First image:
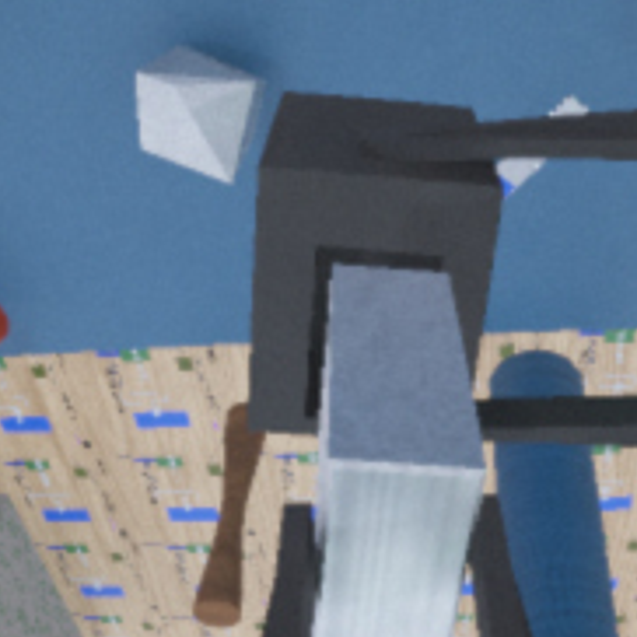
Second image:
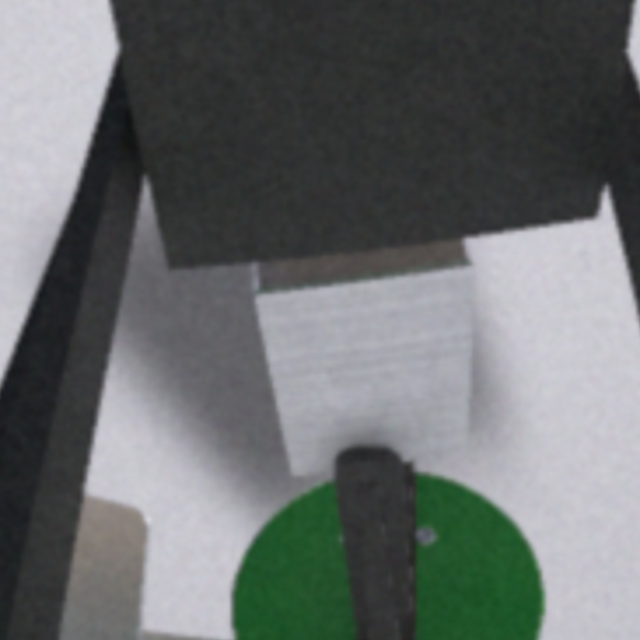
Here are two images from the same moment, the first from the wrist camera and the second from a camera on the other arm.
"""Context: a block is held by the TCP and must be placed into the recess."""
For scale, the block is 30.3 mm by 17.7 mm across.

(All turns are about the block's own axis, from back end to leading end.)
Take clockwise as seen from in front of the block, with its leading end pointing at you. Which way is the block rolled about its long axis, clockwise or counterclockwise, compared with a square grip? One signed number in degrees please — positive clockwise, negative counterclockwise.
-8
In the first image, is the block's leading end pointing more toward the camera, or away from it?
Away
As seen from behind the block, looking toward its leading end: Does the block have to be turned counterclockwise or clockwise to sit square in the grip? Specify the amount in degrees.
Counterclockwise, 8°
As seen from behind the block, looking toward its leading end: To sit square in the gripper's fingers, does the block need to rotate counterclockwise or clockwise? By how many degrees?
Counterclockwise, 8°
